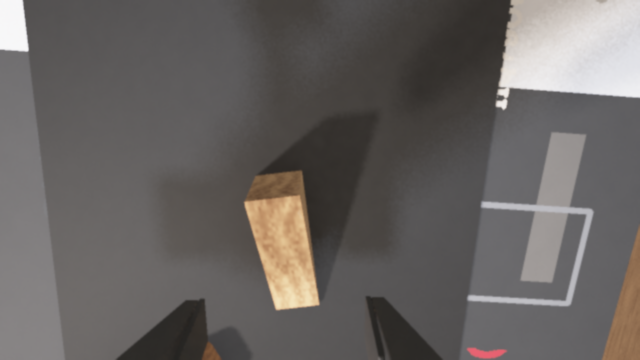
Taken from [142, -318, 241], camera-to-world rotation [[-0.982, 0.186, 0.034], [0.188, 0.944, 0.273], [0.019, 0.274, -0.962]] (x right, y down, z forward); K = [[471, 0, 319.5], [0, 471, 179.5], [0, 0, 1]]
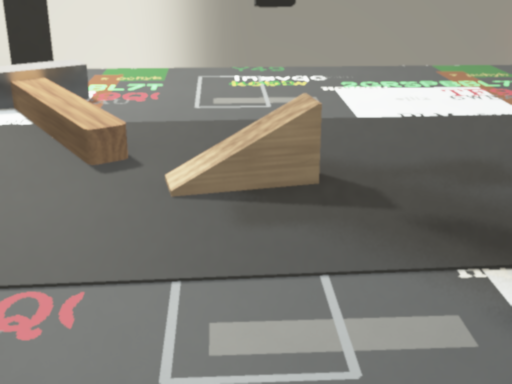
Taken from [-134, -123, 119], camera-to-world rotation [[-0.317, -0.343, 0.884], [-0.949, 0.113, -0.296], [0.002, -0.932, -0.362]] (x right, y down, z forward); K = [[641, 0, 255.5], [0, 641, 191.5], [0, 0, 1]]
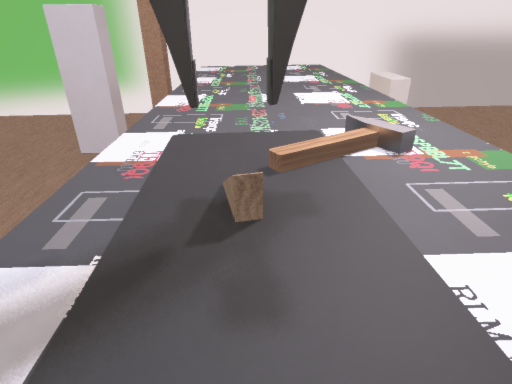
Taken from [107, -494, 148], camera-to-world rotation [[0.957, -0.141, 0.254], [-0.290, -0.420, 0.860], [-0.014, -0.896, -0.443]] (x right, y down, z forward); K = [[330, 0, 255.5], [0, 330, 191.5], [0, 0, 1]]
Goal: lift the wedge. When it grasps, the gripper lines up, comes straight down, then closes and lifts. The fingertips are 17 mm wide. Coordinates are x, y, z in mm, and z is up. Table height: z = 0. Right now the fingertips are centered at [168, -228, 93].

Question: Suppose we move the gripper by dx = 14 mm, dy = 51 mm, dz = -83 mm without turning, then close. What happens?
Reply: A finger catches its edge, and pushes it aside.
